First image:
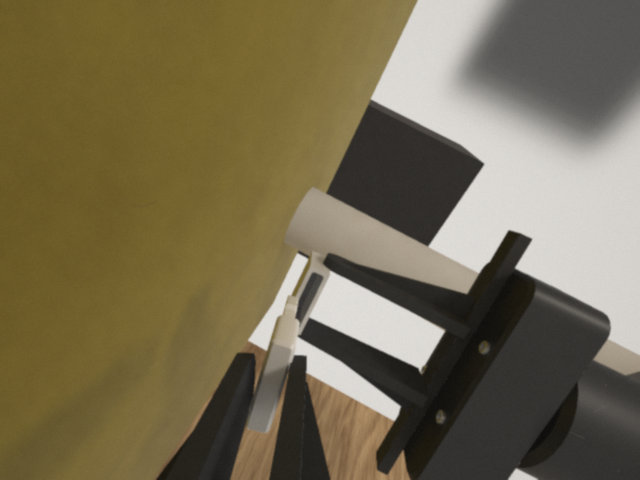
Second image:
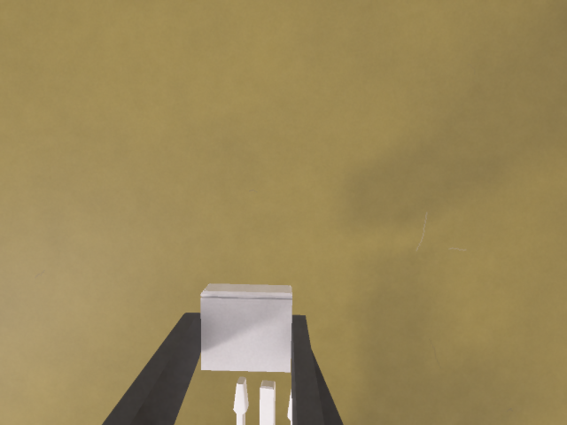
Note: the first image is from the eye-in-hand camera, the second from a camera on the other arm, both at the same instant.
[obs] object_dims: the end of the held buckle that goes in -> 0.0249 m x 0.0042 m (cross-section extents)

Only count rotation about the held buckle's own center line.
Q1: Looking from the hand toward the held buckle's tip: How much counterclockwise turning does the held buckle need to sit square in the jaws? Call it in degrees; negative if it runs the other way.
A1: 15
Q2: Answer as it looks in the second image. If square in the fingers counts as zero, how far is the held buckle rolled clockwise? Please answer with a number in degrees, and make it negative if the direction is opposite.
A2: -15
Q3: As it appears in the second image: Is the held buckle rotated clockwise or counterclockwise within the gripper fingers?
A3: Counterclockwise
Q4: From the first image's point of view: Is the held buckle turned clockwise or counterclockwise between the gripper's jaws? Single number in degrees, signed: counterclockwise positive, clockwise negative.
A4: -15
